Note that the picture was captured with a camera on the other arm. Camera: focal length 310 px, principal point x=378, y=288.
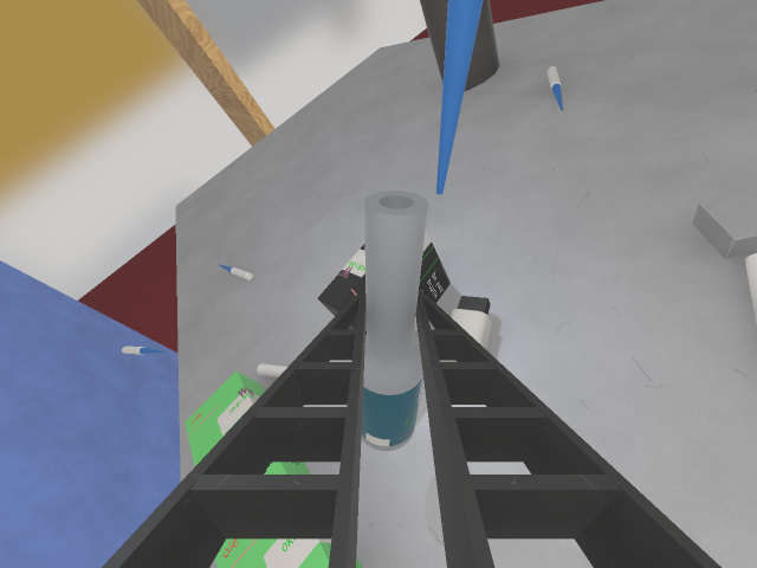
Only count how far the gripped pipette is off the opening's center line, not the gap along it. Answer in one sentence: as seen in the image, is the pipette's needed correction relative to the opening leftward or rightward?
Its needed correction is leftward.
